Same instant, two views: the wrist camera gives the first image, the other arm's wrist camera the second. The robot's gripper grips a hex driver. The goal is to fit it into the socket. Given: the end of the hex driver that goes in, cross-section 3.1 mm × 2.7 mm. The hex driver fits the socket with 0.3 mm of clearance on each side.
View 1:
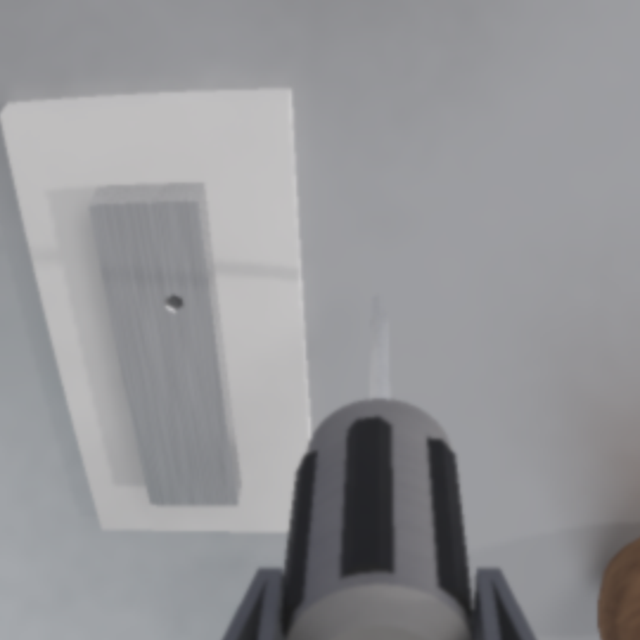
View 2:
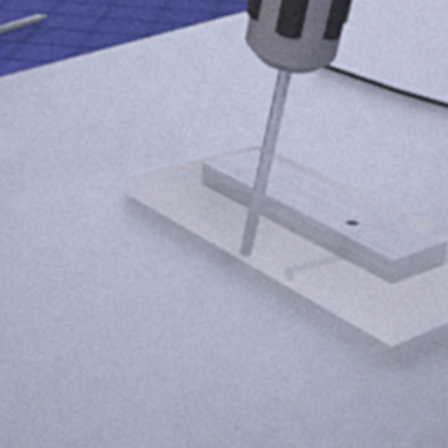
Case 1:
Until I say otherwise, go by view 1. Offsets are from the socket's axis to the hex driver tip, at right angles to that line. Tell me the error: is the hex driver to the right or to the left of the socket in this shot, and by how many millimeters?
To the right, 38.4 millimeters
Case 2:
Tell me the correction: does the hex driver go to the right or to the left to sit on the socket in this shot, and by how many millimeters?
To the left, 38.4 millimeters
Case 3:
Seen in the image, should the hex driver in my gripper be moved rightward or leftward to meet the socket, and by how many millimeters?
Leftward, 38.4 mm
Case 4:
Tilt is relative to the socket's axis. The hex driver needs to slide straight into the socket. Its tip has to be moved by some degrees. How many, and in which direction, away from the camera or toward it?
13 degrees, toward the camera.
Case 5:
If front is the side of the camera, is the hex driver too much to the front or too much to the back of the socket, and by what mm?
Too much to the front, 9.7 mm.
